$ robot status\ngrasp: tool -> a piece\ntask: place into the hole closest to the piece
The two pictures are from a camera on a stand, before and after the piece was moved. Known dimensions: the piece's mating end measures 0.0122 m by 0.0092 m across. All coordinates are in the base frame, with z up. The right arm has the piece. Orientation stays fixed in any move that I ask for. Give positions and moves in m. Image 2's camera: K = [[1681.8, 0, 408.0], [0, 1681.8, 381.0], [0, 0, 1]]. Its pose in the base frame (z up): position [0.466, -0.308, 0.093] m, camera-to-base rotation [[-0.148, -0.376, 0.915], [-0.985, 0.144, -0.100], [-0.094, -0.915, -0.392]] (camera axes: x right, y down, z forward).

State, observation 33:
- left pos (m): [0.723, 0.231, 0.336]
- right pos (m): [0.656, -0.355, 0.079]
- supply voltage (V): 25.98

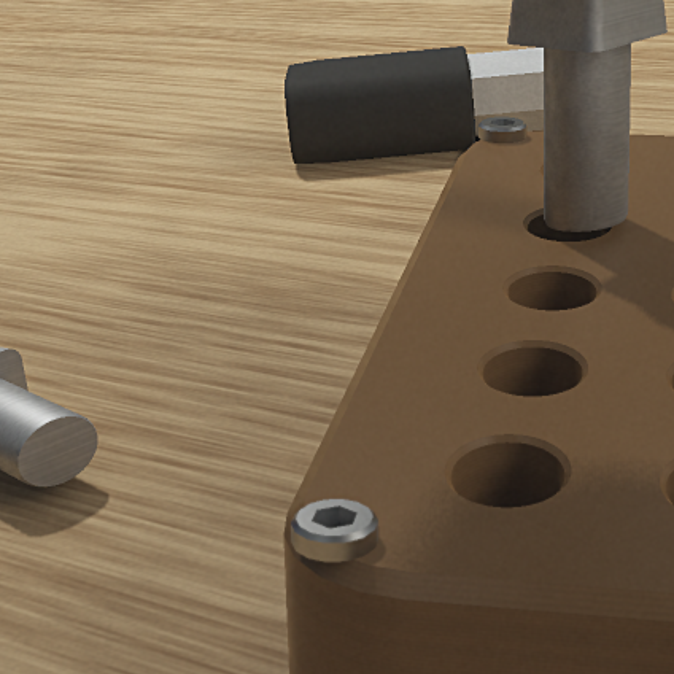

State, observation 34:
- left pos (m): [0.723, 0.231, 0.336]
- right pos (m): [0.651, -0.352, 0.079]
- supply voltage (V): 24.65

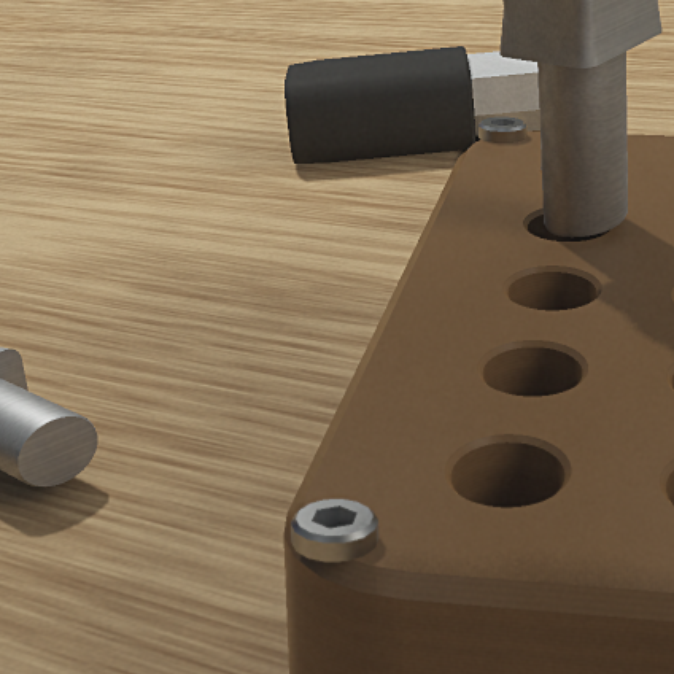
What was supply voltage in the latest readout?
24.65 V

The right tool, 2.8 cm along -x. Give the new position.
[0.623, -0.352, 0.079]
